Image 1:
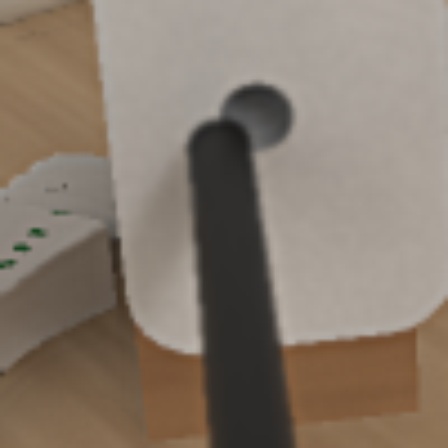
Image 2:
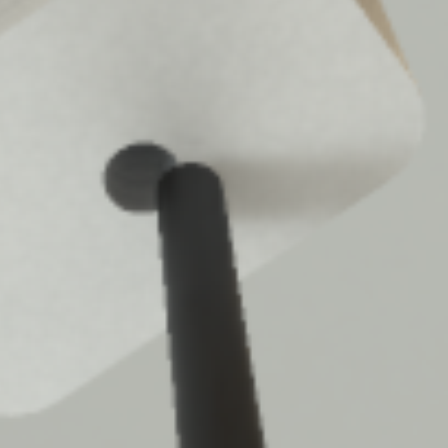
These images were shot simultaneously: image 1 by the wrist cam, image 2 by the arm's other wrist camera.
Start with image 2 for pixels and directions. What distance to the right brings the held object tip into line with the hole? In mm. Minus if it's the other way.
-2.7

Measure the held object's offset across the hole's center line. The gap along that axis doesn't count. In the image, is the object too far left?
No

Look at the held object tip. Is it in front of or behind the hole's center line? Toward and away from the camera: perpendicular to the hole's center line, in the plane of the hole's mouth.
Behind

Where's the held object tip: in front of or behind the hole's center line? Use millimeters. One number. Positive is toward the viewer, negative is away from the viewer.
-1.2
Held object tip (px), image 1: x=219, y=147
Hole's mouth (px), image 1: x=256, y=117
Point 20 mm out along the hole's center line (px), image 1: x=281, y=276
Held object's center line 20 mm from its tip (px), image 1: x=237, y=310
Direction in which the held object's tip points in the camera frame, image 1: [-0.14, -0.39, 0.91]
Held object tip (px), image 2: x=189, y=193
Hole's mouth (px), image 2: x=142, y=178
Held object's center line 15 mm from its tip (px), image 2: x=204, y=312
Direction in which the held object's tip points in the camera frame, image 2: [-0.14, -0.39, 0.91]
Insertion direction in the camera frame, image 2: [-0.14, -0.39, 0.91]
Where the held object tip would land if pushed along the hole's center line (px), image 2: x=189, y=192
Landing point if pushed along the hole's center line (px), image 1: x=219, y=146

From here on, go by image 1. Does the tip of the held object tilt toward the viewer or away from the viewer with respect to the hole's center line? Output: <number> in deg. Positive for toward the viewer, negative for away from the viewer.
0
